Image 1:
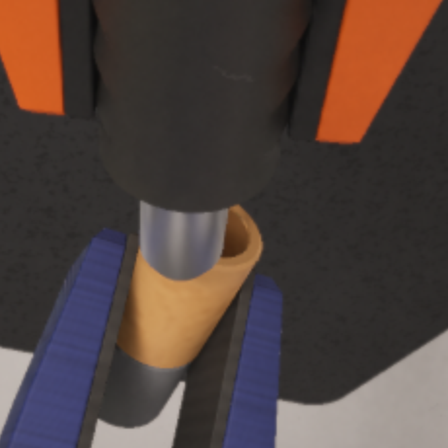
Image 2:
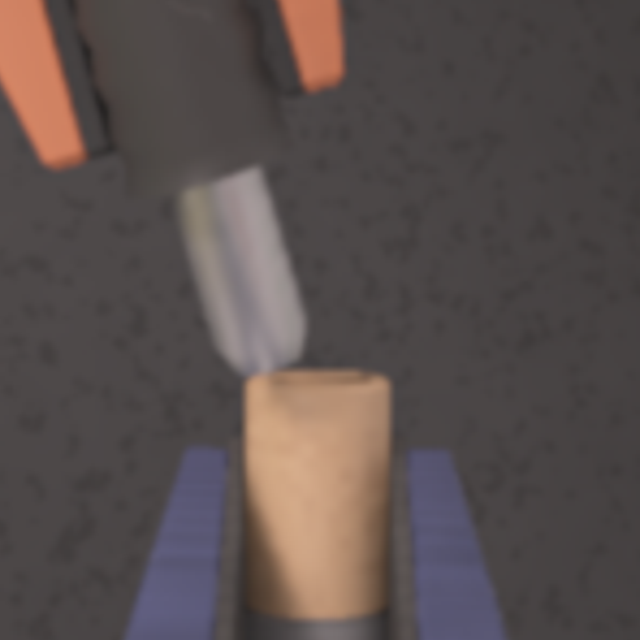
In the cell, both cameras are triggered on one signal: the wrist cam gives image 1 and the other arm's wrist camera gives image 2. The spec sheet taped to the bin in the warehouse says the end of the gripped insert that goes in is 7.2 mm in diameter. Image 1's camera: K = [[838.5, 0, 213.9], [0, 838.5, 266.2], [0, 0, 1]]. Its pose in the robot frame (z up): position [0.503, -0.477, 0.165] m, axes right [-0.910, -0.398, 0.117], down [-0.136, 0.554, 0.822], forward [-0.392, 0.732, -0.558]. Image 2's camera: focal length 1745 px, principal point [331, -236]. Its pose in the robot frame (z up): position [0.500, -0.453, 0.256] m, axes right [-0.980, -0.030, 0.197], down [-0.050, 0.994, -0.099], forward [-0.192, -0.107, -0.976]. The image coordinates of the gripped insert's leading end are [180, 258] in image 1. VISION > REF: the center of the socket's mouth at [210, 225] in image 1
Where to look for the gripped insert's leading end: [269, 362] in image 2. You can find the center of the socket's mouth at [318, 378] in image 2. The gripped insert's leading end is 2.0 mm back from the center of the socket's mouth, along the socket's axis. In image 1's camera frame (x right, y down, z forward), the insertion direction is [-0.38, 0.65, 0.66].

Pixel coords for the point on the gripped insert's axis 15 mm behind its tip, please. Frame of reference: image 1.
[189, 143]
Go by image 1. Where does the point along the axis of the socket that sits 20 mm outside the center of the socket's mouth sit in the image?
[302, 59]
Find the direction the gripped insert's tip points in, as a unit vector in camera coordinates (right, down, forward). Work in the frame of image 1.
[-0.08, 0.56, 0.83]
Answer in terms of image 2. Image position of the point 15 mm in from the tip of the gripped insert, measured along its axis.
[213, 170]
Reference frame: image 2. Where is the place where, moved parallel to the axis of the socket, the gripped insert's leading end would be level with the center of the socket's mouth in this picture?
[269, 390]
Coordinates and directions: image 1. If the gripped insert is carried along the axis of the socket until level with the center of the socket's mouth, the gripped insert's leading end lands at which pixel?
[171, 273]
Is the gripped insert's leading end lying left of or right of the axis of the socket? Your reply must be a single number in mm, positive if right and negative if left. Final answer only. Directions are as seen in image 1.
-1.0
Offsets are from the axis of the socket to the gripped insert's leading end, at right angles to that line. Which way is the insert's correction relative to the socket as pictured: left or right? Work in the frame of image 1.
Right
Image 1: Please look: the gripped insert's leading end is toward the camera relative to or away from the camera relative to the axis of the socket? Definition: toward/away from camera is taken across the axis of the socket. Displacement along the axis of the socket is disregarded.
toward
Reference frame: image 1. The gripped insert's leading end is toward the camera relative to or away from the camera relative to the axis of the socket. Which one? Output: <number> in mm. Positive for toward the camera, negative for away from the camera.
8.8
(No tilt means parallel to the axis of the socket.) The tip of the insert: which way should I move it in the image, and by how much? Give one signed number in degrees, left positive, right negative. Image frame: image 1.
13°
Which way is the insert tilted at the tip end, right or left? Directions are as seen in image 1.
Right
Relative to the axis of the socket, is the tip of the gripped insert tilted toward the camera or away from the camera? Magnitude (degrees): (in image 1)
16° away
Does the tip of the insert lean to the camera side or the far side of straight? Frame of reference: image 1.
It leans to the far side, by 16°.
